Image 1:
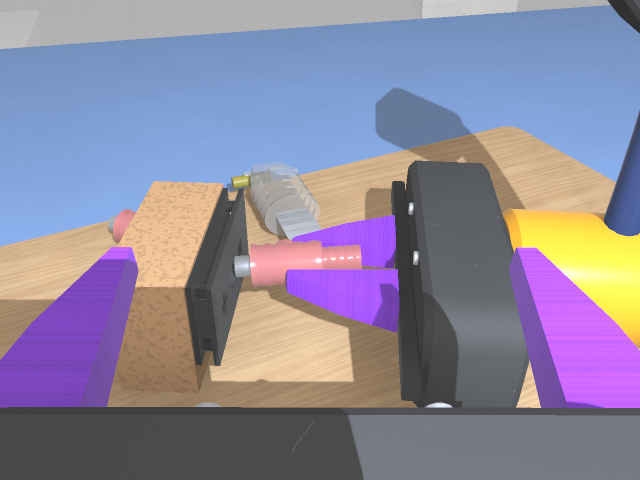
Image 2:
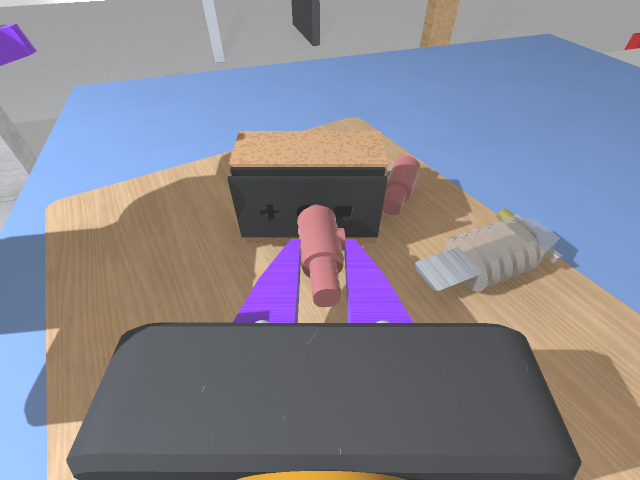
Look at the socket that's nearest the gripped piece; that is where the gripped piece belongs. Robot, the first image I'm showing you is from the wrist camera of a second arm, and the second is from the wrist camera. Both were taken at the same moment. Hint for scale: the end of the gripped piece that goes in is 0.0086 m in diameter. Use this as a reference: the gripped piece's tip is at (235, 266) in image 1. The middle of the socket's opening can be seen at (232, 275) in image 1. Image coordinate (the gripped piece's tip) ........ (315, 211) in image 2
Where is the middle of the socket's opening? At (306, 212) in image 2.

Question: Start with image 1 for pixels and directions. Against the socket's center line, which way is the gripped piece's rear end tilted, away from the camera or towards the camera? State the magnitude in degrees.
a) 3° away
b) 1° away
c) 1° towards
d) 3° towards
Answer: a

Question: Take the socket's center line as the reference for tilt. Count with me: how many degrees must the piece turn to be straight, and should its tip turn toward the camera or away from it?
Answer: 3 degrees, away from the camera.

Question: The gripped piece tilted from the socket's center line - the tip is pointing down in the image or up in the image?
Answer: down

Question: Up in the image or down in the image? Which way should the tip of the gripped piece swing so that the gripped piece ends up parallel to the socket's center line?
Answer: up

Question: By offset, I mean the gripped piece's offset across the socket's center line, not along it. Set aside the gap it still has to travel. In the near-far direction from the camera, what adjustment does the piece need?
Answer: Move it nearer the camera.

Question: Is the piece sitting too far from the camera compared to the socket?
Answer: Yes

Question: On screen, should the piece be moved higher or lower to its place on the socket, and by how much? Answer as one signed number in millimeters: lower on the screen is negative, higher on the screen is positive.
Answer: -3.6 mm

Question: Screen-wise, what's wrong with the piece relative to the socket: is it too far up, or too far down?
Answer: It's too far up on the screen.
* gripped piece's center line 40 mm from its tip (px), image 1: (335, 260)
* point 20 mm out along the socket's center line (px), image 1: (283, 277)
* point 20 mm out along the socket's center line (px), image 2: (305, 244)
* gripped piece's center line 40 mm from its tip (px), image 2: (324, 277)
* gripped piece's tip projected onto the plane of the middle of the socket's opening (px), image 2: (315, 210)
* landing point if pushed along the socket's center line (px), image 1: (234, 266)

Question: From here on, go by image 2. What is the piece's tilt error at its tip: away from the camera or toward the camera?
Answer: The tip is off by 3° away from the camera.
